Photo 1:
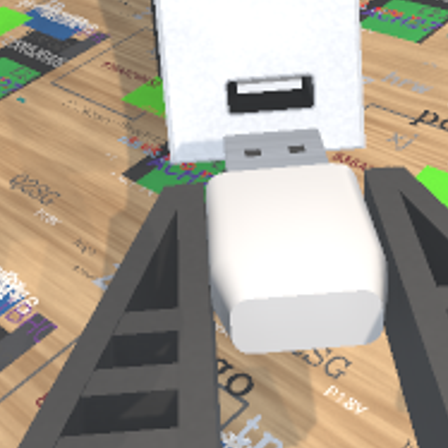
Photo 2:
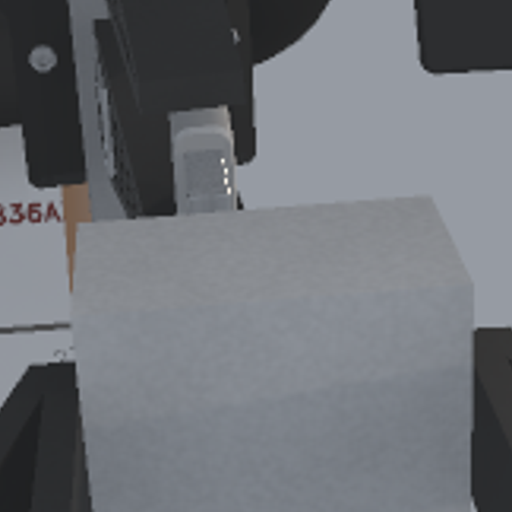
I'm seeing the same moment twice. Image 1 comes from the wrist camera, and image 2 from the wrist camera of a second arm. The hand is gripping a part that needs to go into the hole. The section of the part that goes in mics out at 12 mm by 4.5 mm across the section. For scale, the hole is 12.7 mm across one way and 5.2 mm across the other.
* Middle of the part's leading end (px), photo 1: [271, 147]
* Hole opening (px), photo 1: [270, 94]
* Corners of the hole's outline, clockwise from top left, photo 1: [226, 81], [312, 74], [314, 107], [228, 114]
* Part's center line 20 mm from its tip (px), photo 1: [288, 230]
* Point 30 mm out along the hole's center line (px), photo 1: [292, 194]
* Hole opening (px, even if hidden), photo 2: [205, 344]
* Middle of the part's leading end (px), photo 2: [212, 247]
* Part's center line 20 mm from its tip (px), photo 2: [202, 167]
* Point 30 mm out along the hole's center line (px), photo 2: [190, 197]
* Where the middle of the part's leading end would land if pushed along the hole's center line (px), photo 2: [226, 357]
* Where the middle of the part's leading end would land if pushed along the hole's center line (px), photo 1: [259, 83]
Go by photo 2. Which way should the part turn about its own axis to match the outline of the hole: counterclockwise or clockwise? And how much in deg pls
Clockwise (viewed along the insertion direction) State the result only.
0.0°
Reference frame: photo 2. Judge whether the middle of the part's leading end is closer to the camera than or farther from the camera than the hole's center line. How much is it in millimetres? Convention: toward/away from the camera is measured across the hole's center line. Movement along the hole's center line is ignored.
1.6 mm farther
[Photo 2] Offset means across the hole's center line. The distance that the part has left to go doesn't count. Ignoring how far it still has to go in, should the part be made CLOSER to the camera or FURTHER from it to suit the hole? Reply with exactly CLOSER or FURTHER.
CLOSER
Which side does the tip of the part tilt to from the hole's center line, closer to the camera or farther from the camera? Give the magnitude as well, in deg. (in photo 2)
0.0°
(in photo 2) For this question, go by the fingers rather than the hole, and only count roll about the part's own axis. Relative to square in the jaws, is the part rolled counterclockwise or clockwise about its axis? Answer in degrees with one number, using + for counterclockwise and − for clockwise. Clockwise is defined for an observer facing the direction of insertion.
0.0
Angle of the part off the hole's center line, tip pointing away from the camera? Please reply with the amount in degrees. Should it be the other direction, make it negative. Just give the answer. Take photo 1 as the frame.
0.0
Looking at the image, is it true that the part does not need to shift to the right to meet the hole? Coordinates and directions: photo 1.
No
